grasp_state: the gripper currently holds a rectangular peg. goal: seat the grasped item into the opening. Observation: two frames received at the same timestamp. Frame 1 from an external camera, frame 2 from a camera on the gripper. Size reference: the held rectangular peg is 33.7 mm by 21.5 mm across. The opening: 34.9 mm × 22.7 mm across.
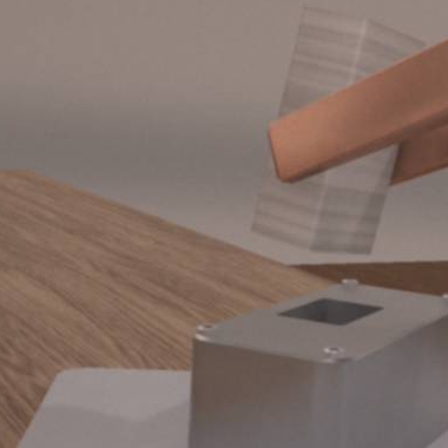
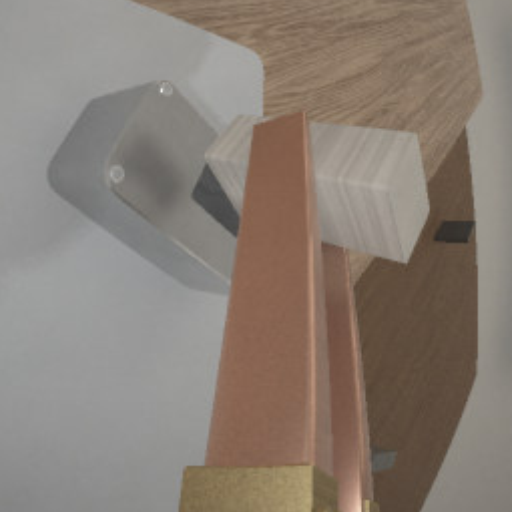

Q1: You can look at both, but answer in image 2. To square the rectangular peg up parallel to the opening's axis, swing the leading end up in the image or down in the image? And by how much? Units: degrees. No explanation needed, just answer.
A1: 10 degrees down

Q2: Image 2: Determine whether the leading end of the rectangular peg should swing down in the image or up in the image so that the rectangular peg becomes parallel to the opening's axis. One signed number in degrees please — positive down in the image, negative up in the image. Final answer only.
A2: 10

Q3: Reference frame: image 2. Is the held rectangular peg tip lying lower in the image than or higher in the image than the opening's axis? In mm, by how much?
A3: 10.7 mm higher

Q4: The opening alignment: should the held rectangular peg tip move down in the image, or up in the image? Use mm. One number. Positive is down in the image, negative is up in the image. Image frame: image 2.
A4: 10.7

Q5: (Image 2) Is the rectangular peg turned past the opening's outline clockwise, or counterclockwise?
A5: clockwise

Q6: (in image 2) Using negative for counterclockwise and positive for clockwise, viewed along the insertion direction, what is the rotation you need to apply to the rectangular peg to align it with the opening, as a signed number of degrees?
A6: -10°

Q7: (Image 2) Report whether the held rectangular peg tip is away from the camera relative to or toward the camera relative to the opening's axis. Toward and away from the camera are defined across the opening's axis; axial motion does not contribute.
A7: toward

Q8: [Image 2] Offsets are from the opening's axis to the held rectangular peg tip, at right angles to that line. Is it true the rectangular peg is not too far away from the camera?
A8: Yes

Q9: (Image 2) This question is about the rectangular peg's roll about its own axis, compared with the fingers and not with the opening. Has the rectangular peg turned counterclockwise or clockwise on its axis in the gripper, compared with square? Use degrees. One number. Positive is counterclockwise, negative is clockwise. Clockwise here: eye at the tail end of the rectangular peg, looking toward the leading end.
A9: 0

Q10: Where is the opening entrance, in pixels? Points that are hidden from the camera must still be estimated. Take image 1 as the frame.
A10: x=332, y=311

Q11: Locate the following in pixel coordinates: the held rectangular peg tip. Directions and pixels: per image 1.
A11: x=312, y=243

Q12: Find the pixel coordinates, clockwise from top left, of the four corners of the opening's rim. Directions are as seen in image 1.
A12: x=274, y=314, x=323, y=297, x=386, y=307, x=342, y=326

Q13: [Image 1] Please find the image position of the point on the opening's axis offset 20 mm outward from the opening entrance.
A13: x=336, y=248

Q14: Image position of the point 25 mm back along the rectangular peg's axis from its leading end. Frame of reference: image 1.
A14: x=333, y=159

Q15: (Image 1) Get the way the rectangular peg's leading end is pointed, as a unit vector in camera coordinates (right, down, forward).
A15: [-0.25, 0.95, 0.17]

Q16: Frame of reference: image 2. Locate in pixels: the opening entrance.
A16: x=225, y=196

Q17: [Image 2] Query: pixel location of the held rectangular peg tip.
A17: x=241, y=168

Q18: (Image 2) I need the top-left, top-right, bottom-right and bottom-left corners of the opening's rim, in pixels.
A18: x=212, y=150, x=256, y=196, x=238, y=240, x=190, y=196

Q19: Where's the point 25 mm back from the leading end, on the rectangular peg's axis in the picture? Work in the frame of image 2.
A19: x=299, y=179

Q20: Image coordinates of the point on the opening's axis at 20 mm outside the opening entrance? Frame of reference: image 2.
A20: x=264, y=197

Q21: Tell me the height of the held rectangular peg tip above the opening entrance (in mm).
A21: 23.8

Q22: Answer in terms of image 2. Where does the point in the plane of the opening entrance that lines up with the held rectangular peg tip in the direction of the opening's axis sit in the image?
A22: x=194, y=170

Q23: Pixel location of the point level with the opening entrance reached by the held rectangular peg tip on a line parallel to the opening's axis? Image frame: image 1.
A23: x=307, y=323

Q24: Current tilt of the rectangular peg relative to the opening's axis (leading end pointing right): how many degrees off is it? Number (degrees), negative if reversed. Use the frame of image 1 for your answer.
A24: -10

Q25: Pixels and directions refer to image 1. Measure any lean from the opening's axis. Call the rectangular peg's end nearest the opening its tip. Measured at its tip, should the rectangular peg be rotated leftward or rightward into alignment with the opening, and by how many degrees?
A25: Rightward, 10°
